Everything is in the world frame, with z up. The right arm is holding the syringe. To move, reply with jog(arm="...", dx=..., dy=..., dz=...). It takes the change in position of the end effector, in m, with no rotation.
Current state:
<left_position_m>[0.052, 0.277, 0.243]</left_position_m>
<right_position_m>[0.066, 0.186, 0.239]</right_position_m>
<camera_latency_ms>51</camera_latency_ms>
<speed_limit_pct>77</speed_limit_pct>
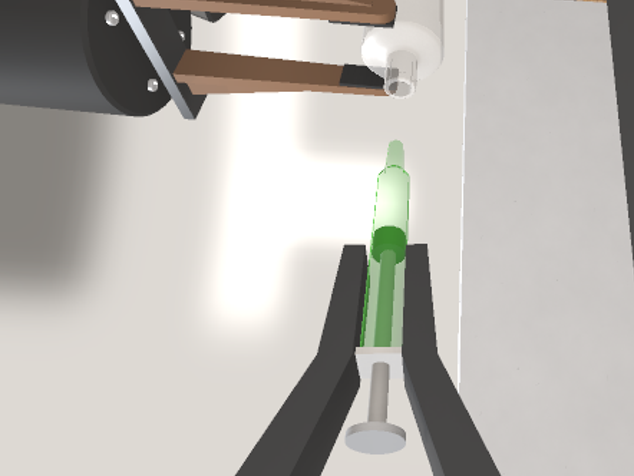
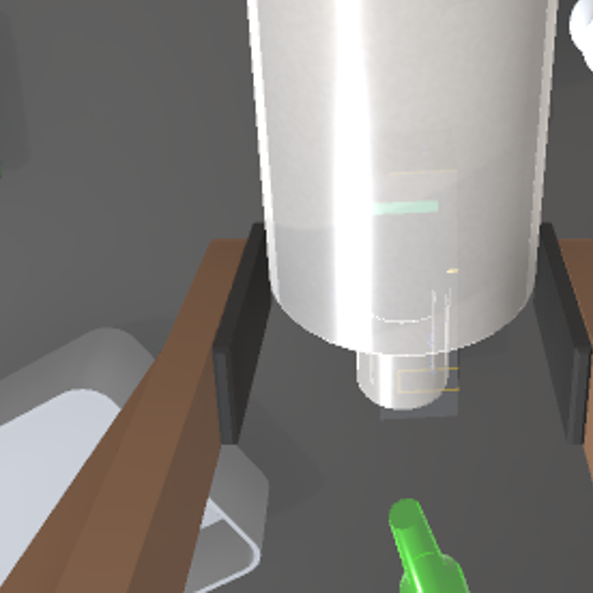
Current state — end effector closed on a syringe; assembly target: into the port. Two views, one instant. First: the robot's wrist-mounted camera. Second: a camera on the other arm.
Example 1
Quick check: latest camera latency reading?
51 ms
